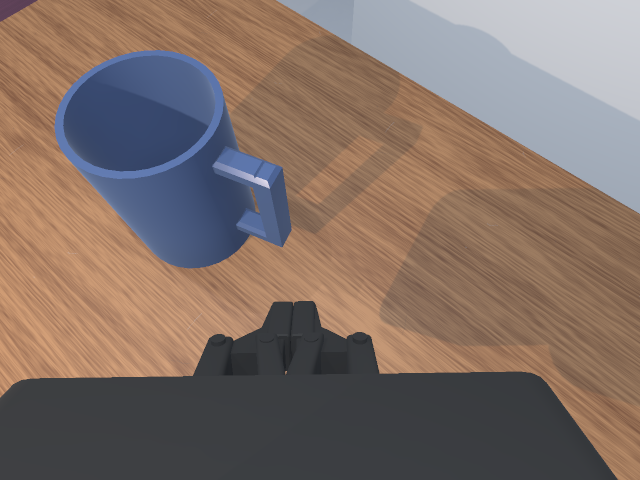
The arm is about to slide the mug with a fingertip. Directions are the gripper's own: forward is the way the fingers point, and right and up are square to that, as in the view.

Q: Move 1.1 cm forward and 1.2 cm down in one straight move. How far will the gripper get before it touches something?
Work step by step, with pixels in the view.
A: Path of the gripper's tip: [294, 317] to [296, 328]
Height above the table: 7.7 cm to 6.0 cm
Nothing is in the way.
Answer: All the way
